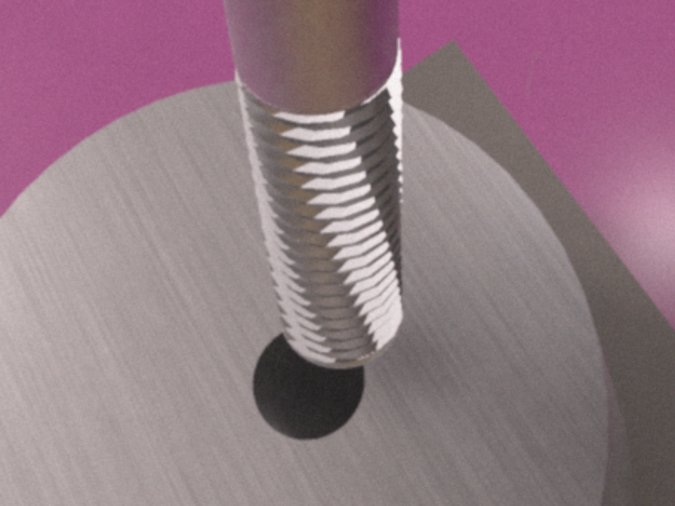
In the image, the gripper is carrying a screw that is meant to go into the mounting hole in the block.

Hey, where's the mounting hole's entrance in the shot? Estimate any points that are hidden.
[307, 381]

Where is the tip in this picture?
[341, 316]

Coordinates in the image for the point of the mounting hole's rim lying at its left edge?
[252, 385]

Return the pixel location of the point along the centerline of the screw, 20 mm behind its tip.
[329, 193]

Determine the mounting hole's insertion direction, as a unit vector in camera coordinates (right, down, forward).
[0.33, 0.33, 0.89]

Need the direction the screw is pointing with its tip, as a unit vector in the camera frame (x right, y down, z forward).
[0.11, 0.58, 0.81]

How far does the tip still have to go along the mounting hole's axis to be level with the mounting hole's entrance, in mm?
10.9 mm

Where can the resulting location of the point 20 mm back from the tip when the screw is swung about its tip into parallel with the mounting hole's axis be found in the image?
[275, 255]

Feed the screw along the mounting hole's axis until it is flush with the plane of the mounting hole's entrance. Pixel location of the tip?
[368, 342]

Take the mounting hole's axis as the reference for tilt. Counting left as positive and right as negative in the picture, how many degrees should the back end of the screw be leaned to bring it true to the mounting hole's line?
12°

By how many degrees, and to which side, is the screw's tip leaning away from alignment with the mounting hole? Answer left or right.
12 degrees, left

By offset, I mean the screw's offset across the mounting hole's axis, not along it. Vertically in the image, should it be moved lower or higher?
Lower

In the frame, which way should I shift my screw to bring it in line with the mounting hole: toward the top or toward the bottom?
bottom

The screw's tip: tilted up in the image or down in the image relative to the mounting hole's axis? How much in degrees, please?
15° down
